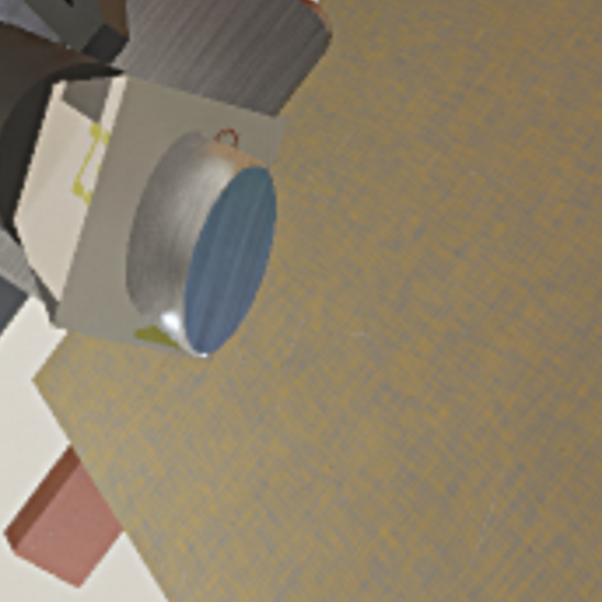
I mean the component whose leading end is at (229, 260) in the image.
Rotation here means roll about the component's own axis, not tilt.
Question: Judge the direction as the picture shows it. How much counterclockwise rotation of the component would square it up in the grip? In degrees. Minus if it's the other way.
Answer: -19.0

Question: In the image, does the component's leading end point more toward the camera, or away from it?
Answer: toward
